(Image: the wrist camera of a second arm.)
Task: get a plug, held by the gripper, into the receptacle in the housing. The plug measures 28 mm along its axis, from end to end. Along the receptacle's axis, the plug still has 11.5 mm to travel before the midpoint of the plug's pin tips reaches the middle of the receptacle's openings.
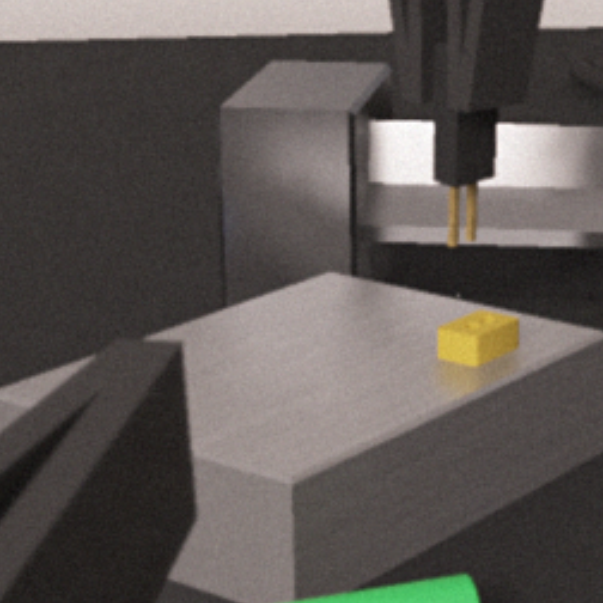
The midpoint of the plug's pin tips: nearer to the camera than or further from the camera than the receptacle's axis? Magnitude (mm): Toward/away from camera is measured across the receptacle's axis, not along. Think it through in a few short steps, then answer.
Leading end at (462, 242), receptacle at (478, 322)
Gap along the axis ≈ 11.5 mm
Pushed straight in, it lands at (462, 323)
Its miss has a component of 0.6 px nearer to the camera
Scale that way ≈ 2.23 px/mm
Offset = 0.6 / 2.23 = 0.3 mm
Answer: nearer, 0.3 mm
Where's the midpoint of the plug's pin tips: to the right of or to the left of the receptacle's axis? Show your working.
Leading end at (462, 242), receptacle at (478, 322)
Gap along the axis ≈ 11.5 mm
Pushed straight in, it lands at (462, 323)
Its miss has a component of 16.1 px to the left
Scale that way ≈ 7.27 px/mm
Offset = 16.1 / 7.27 = 2.2 mm
Answer: left
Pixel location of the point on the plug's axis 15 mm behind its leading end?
(465, 135)
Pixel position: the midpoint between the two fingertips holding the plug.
(463, 101)
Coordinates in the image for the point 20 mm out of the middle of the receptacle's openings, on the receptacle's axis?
(478, 181)
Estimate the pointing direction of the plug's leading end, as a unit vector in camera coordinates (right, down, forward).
[-0.04, 0.96, 0.28]
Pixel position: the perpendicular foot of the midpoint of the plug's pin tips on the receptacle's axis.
(478, 242)
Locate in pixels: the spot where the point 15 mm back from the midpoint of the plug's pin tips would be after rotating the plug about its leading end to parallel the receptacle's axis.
(461, 135)
